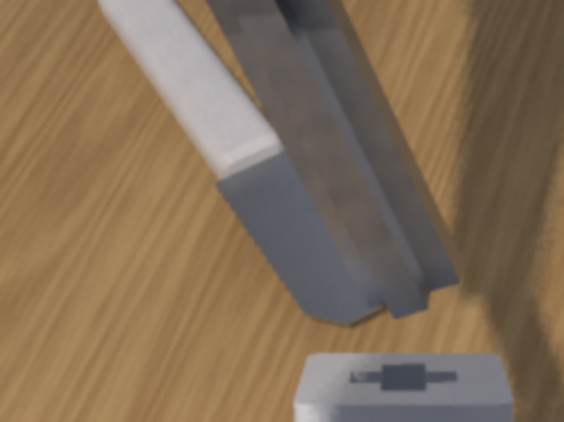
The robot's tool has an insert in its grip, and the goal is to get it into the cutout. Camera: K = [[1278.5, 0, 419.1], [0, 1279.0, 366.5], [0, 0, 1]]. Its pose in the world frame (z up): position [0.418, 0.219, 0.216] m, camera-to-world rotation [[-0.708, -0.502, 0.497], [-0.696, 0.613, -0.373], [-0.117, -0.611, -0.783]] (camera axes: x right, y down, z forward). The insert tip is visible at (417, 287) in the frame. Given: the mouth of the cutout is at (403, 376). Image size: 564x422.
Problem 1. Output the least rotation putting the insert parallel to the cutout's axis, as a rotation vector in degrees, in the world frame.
[29, 2, -12]

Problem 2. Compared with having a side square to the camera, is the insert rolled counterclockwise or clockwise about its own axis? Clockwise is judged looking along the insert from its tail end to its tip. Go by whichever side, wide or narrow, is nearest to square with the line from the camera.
Clockwise

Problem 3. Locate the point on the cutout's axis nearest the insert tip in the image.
(403, 290)

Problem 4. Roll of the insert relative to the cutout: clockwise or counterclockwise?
Clockwise

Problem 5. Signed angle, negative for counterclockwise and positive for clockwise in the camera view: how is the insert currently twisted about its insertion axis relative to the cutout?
11.5°

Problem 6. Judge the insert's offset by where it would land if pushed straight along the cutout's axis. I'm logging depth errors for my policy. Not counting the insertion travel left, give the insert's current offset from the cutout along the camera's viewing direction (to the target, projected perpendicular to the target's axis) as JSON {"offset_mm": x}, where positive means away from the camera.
{"offset_mm": 2}

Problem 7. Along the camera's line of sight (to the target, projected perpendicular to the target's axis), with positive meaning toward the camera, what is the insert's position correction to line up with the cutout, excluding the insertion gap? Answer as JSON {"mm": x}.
{"mm": 2}

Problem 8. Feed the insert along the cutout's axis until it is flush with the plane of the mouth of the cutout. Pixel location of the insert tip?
(417, 372)

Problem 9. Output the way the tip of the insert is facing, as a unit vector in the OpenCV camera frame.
[0.39, 0.75, 0.54]

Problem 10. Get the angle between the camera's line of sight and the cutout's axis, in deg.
75.6°

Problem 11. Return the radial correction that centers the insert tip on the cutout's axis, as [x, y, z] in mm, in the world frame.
[-0.2, 1.8, 1.3]

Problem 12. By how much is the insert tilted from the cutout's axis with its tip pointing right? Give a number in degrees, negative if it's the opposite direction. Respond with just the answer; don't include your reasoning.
23.0

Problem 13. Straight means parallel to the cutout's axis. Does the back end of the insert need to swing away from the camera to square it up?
Yes

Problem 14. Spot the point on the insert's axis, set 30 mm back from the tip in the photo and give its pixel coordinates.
(279, 10)
